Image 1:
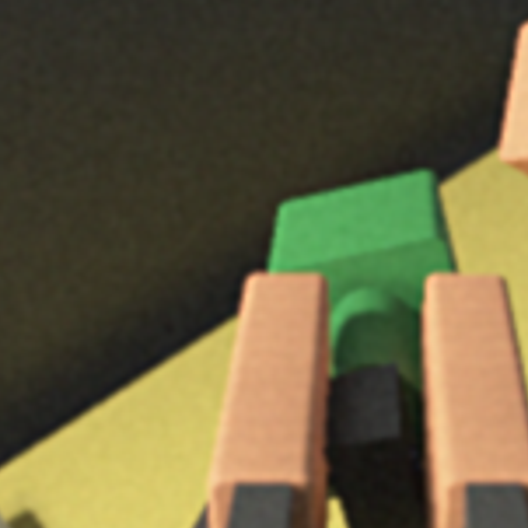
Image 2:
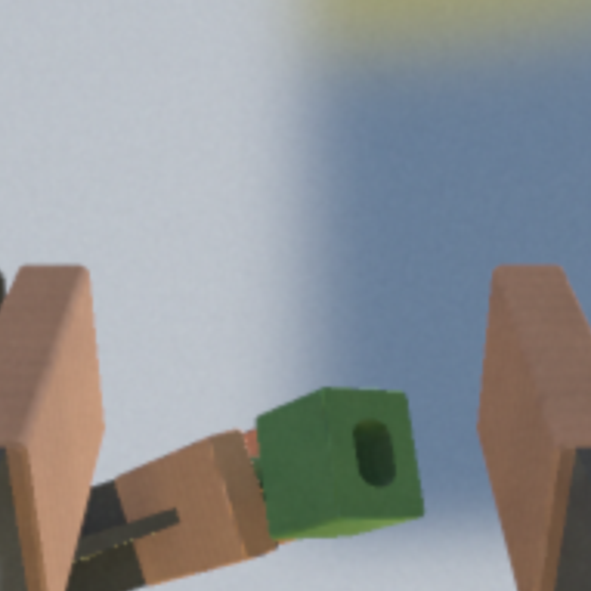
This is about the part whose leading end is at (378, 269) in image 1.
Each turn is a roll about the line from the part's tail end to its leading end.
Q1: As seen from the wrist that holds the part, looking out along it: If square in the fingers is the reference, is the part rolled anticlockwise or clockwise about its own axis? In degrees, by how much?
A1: 14 degrees anticlockwise
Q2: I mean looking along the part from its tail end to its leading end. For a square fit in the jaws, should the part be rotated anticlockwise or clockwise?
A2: clockwise
